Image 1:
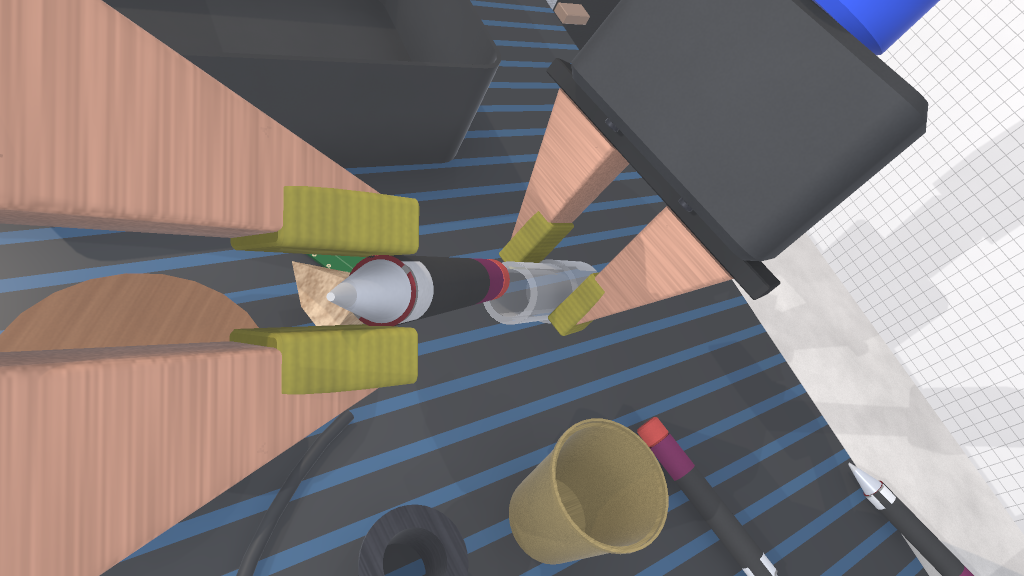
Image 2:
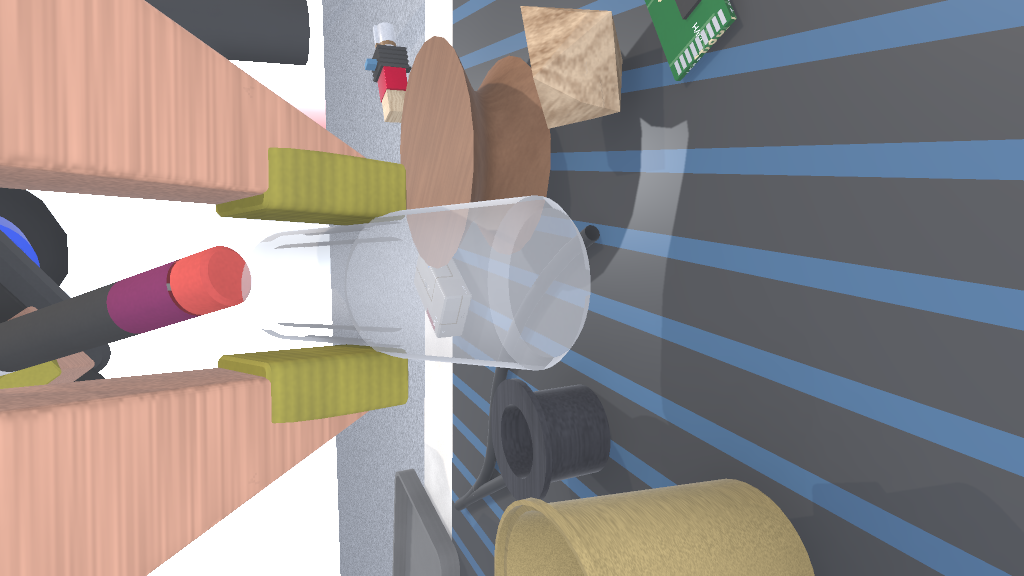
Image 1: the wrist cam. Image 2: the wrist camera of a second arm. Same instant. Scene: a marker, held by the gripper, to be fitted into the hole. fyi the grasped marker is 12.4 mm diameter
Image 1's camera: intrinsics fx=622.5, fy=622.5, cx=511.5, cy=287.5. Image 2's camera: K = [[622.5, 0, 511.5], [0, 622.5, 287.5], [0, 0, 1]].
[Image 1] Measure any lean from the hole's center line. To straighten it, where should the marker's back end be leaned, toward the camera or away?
It should be leaned away from the camera.
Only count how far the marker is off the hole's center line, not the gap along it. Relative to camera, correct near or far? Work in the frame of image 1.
Far
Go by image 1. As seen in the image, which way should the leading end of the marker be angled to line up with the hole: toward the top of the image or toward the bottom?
bottom
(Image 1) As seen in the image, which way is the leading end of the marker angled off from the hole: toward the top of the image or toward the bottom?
top
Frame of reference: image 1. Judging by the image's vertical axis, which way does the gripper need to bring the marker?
Down
